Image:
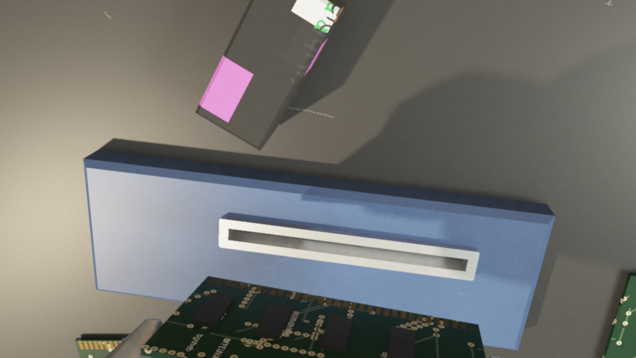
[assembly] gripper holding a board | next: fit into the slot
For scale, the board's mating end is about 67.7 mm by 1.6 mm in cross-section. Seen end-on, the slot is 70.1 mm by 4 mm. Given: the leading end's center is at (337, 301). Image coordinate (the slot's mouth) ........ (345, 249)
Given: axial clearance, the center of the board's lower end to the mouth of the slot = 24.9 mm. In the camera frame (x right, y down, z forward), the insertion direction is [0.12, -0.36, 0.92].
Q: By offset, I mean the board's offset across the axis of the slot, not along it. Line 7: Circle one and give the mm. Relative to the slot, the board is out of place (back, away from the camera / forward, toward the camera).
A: Back, away from the camera, 0.8 mm
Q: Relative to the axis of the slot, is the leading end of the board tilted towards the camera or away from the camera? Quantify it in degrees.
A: 7° away
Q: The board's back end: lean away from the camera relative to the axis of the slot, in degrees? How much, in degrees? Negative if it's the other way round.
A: -7
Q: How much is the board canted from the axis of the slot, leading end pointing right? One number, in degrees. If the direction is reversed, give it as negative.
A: 4
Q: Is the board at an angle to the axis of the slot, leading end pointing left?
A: No
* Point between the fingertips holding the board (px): (322, 342)
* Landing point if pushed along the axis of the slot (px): (345, 252)
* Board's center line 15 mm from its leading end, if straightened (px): (331, 341)
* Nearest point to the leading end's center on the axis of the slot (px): (337, 299)
